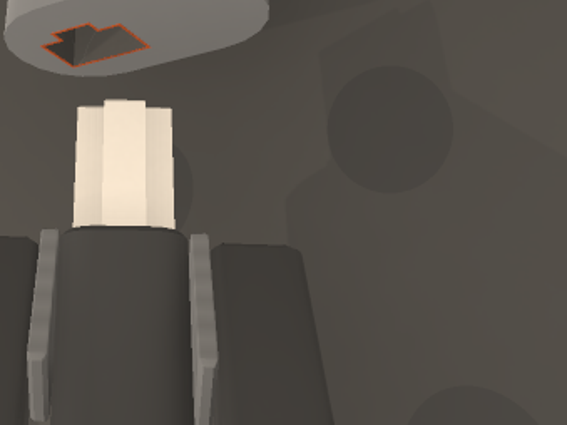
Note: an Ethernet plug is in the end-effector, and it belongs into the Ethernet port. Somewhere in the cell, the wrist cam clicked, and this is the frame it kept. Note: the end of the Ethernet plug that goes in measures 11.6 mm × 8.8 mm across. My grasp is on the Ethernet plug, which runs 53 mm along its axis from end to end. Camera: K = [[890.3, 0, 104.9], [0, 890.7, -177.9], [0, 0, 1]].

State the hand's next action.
Roll the Ethernet plug 33° counterclockwise, as seen from its rear end. Shift the Ethernet plug 4.0 mm left. Then guide it straight in.
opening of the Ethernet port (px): [95, 46]
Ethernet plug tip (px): [124, 116]
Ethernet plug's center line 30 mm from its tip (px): [122, 394]
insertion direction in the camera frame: [0.03, -0.76, 0.64]
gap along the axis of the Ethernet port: 9.6 mm
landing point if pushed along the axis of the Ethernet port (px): [125, 46]
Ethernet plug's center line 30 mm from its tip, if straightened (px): [120, 394]
